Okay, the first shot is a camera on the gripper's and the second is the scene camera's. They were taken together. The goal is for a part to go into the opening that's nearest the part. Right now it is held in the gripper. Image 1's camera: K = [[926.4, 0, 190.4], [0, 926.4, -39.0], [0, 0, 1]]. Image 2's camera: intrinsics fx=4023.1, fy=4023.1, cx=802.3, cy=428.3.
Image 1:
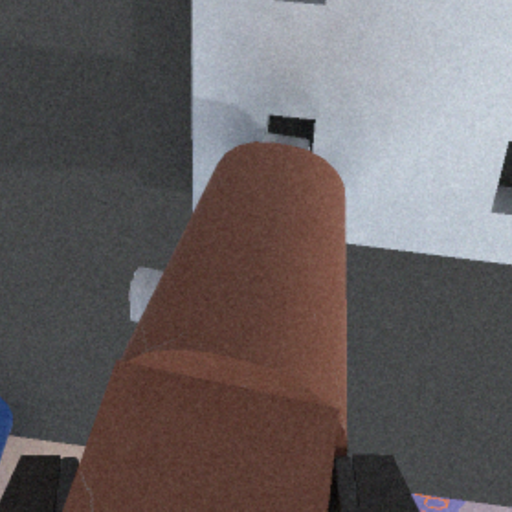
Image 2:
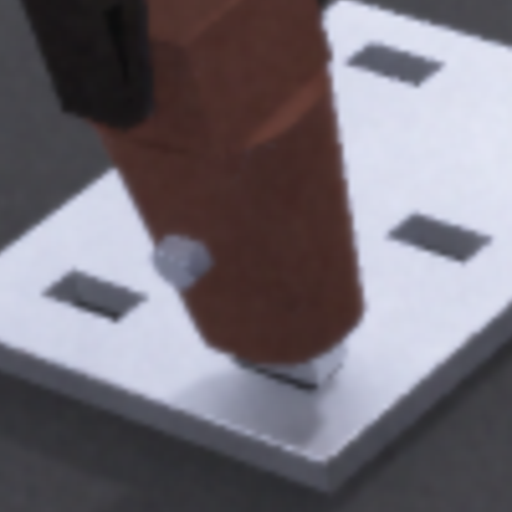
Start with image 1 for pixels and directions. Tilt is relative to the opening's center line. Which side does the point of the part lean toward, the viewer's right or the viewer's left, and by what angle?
The viewer's right, 4°
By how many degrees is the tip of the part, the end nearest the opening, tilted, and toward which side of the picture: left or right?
4° to the right
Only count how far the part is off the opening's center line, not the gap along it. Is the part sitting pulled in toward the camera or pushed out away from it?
Pushed out away from the camera, 2.5 mm.
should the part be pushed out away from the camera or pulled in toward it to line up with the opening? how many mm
pulled in toward the camera, 2.5 mm
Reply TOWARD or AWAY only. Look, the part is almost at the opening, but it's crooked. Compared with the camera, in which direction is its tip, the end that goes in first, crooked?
AWAY
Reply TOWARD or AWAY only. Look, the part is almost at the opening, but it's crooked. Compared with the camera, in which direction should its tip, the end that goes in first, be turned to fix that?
TOWARD
